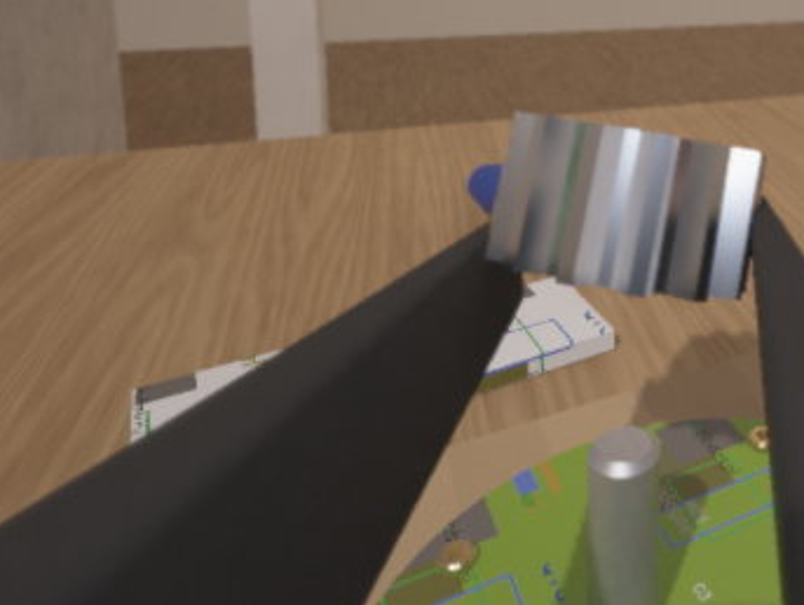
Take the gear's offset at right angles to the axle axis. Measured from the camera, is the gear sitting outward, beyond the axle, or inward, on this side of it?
Inward

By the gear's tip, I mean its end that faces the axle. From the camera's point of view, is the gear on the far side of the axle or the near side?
The near side

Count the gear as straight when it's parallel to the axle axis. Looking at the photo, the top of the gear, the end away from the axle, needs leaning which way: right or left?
left

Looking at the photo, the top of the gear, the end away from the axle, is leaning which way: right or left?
right

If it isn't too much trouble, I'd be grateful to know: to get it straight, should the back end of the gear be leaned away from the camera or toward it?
Toward

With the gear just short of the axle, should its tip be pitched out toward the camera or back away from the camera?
Back away from the camera

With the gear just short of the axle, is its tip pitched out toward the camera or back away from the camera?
Out toward the camera

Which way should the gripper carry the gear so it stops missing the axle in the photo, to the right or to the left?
It should carry it to the right.

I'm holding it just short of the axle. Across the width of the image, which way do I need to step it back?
To the right.
